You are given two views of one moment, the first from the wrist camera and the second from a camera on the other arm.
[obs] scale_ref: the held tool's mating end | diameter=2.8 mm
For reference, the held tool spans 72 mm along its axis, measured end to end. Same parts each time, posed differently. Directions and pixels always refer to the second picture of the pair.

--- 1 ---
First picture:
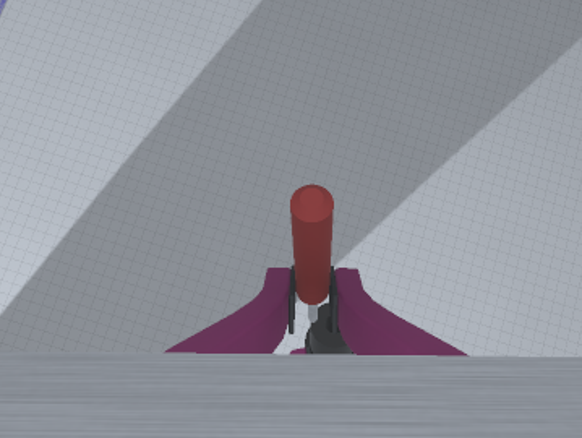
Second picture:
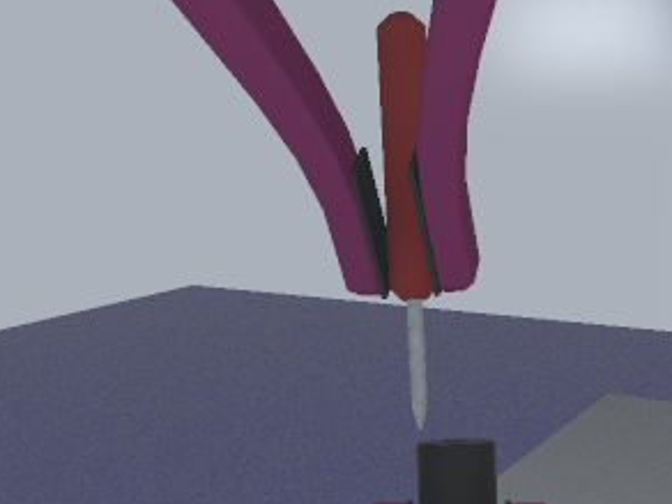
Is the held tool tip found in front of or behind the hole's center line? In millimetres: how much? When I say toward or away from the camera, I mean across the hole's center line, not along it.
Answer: 1.2 mm behind
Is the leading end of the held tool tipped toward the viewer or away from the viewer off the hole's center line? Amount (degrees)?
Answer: 0°
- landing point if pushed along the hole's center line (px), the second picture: (421, 441)
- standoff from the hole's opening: 2.1 mm

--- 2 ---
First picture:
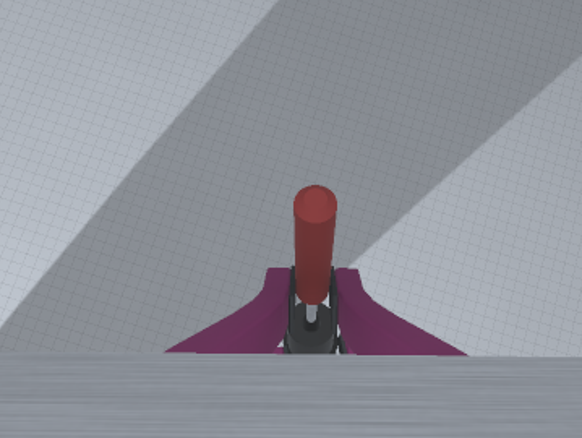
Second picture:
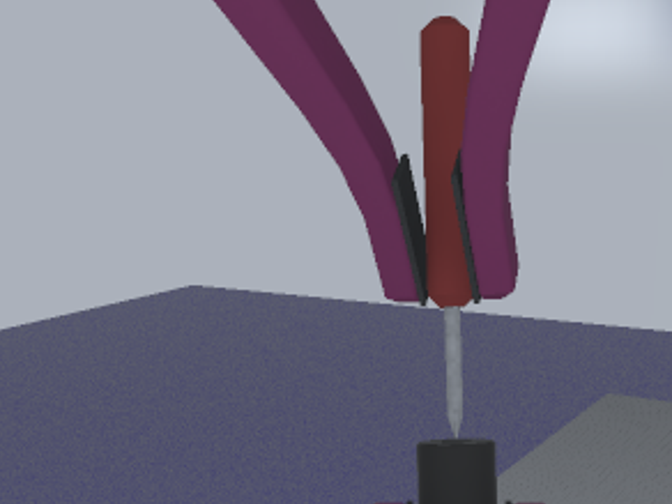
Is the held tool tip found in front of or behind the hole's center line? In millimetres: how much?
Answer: 0.0 mm
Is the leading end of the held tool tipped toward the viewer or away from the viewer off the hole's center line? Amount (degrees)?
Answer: 0°
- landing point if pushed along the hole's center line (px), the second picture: (455, 441)
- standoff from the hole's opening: 0.5 mm
